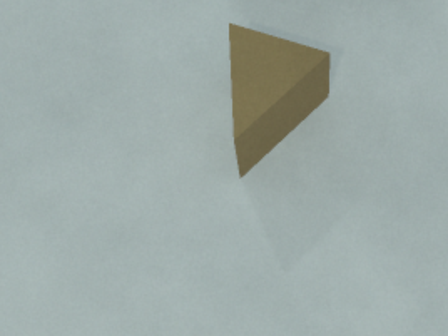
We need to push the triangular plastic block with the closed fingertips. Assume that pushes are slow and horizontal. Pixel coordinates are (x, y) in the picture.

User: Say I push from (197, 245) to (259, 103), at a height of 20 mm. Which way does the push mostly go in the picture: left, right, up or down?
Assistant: up

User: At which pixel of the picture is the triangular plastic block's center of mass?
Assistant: (266, 92)

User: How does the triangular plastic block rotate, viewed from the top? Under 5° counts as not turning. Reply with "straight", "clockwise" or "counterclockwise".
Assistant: straight
